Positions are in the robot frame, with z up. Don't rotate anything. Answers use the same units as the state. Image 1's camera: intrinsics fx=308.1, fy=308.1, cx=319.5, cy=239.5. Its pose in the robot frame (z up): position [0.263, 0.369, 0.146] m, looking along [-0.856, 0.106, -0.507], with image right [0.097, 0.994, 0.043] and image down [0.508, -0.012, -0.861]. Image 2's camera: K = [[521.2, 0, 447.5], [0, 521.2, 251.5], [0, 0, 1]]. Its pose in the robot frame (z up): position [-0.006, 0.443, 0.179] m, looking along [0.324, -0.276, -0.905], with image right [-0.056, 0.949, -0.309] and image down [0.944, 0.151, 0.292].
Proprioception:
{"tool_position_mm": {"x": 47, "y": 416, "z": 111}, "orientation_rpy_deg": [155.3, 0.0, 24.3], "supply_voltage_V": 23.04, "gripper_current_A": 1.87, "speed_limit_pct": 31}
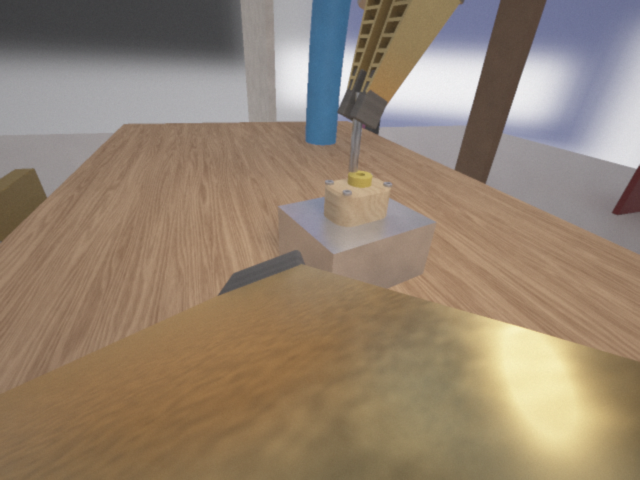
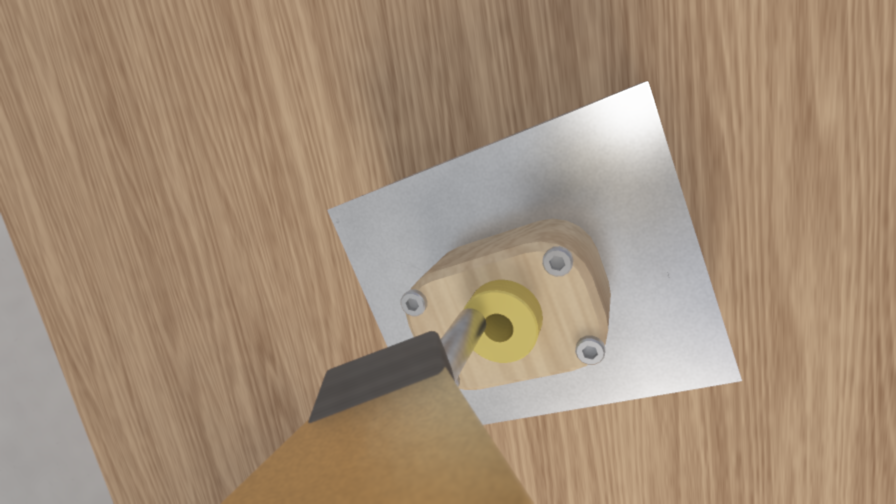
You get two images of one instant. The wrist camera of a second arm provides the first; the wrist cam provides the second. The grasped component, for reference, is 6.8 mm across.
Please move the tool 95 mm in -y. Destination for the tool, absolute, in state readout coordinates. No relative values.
{"x": 47, "y": 321, "z": 111}
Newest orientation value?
[155.3, 0.0, 24.3]
